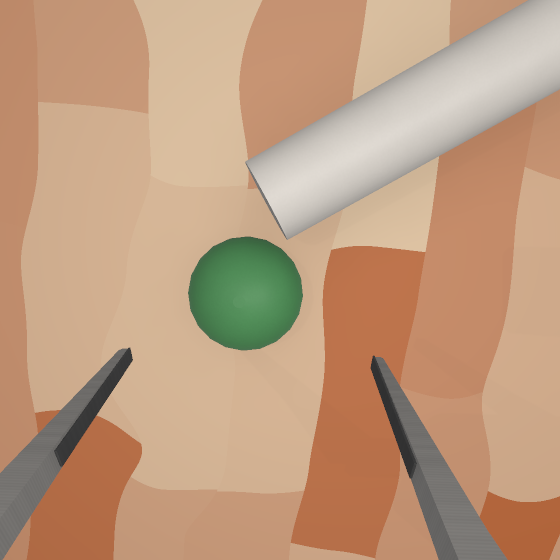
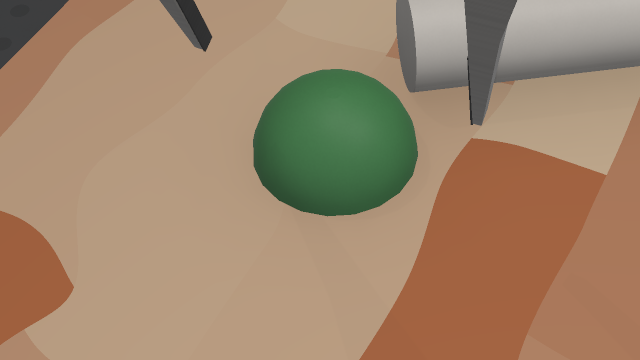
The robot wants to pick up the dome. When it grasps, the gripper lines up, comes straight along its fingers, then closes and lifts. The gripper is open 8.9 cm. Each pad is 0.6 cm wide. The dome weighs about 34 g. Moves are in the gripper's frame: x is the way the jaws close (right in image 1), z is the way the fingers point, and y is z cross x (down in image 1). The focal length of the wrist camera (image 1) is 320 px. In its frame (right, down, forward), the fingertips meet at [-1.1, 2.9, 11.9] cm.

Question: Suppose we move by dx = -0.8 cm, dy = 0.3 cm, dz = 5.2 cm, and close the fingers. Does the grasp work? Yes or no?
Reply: Yes

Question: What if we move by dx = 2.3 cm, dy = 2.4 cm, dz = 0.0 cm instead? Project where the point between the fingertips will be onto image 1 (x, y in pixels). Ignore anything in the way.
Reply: [310, 407]

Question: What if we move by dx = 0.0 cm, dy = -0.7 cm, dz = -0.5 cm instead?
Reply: [250, 350]

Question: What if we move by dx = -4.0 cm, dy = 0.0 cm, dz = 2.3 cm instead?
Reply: [164, 320]

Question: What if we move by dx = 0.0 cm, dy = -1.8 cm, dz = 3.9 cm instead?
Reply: [259, 271]

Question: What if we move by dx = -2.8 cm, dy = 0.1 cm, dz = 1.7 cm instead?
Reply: [188, 332]

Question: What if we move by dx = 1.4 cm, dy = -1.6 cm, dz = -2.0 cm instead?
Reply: [293, 360]

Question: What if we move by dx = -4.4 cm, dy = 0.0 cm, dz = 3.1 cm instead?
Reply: [163, 310]

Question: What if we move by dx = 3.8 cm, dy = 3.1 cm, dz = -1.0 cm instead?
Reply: [347, 444]
